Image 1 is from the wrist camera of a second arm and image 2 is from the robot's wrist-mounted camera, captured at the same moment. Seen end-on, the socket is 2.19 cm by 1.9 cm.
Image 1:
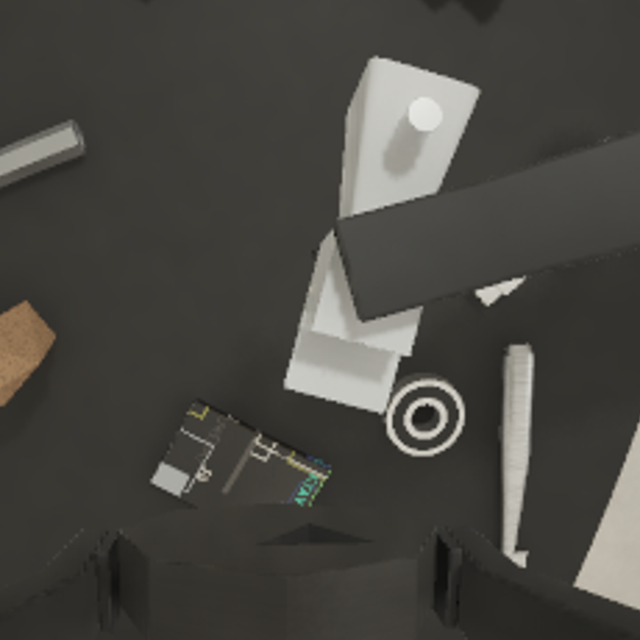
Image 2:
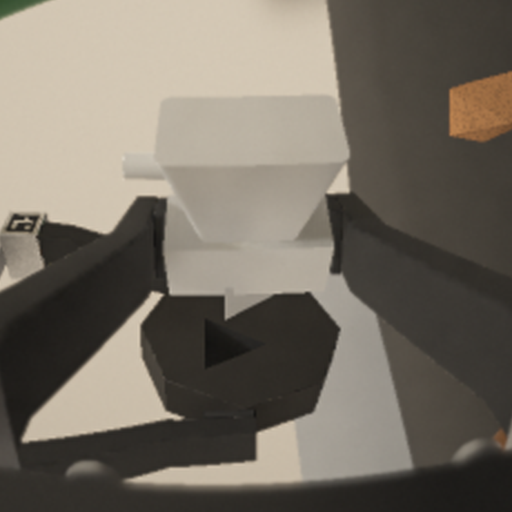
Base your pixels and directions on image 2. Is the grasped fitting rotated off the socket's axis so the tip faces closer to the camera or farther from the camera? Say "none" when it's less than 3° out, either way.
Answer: Farther
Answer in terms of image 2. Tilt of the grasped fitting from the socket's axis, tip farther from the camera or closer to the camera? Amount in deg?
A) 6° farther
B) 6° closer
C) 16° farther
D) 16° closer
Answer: C
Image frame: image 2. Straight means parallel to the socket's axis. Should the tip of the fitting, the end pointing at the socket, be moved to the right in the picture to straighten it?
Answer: No
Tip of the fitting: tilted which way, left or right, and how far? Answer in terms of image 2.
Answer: 2° to the right
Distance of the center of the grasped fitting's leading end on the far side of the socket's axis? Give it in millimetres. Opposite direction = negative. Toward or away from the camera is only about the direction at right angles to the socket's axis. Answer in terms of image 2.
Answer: -3.0
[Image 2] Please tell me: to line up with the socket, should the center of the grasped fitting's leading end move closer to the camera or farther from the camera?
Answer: Farther
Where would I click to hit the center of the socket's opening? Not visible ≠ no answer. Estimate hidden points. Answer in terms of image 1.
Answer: (314, 536)
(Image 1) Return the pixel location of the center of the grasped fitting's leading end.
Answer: (331, 397)
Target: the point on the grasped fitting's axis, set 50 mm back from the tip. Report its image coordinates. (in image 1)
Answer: (395, 150)
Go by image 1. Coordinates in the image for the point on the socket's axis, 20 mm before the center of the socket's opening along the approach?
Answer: (315, 432)
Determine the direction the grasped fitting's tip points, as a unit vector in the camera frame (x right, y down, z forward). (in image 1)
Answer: [-0.26, 0.96, -0.02]
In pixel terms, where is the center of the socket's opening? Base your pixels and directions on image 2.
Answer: (225, 343)
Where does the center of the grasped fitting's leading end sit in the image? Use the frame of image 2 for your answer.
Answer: (245, 290)
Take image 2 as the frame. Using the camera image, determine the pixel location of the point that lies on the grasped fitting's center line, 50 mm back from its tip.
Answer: (249, 164)
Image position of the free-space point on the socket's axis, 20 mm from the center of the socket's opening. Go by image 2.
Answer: (229, 297)
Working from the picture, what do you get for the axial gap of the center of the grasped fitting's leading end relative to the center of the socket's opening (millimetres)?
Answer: 26.3 mm
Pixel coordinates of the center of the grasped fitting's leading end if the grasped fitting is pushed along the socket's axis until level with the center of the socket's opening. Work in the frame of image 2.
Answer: (238, 351)
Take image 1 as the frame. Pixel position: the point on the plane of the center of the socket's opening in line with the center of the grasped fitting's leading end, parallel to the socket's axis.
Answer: (330, 531)
